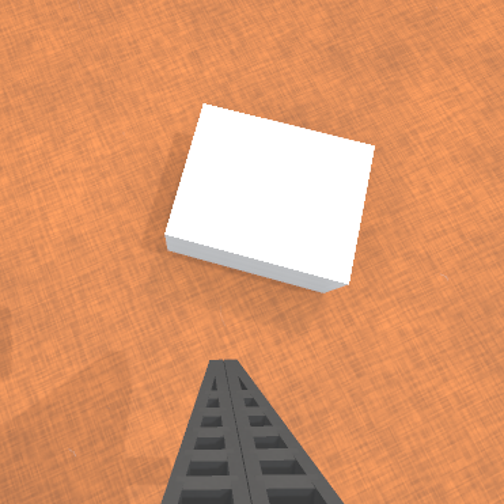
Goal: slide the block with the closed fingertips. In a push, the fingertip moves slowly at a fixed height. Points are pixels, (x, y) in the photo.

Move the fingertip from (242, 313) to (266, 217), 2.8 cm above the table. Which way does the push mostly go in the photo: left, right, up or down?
up

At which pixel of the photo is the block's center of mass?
(265, 201)

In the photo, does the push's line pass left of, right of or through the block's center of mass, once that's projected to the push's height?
Through it

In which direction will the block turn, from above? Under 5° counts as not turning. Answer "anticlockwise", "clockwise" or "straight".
straight
